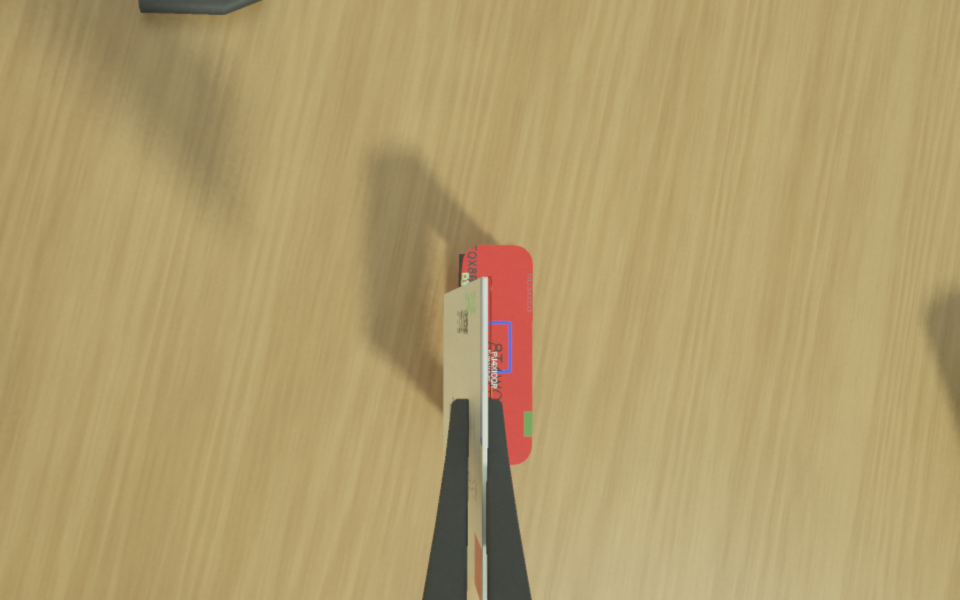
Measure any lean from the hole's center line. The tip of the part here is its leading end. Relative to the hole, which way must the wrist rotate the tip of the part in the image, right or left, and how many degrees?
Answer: Right, 5 degrees

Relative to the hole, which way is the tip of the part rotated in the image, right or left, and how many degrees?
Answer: Left, 5 degrees

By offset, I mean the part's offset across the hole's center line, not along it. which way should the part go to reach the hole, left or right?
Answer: right

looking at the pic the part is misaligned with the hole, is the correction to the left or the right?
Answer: to the right

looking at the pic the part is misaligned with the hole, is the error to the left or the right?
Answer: to the left

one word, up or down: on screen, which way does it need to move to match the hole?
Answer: up

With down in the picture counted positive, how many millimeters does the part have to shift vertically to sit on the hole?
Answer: -7.9 mm
